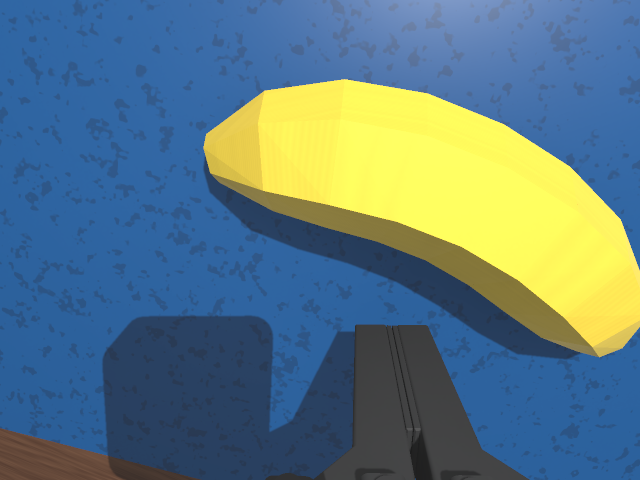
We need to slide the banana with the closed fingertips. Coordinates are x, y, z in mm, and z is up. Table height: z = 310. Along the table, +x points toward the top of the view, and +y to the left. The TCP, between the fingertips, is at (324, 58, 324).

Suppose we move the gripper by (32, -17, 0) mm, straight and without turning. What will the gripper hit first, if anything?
The banana
